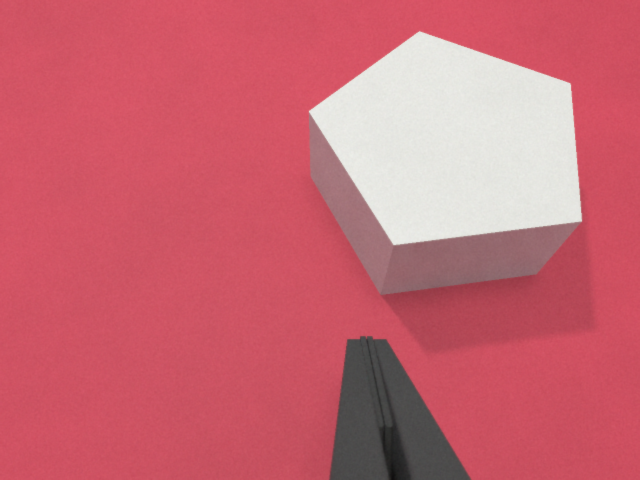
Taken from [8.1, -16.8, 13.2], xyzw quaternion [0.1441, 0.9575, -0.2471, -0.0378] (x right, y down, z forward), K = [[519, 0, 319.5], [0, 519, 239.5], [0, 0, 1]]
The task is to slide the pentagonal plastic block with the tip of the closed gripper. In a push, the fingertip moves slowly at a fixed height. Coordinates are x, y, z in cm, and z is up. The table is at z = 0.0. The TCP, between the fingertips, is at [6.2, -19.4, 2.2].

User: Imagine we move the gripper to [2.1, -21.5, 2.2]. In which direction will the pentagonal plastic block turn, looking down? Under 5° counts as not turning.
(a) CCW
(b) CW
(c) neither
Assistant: a

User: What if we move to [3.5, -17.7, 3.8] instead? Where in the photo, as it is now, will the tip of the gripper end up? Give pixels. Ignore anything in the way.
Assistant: [546, 384]
